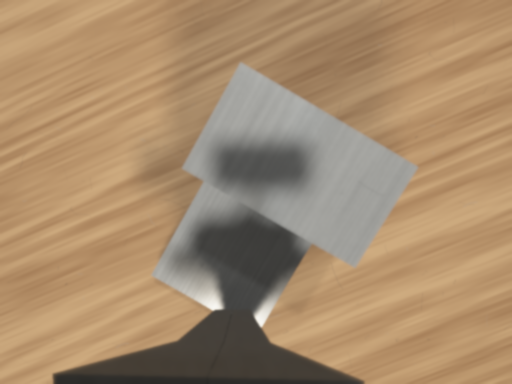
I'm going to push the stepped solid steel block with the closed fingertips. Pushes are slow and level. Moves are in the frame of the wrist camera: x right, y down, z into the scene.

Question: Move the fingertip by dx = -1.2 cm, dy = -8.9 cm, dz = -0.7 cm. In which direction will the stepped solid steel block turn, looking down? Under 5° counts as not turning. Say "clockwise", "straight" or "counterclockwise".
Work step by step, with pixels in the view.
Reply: The push goes from [232, 330] to [199, 96].
In the view, it goes mostly up.
The center of mass is at [275, 189].
The push's line passes left of the center of mass.
Pushing up, left of the center of mass, turns it clockwise.
Answer: clockwise
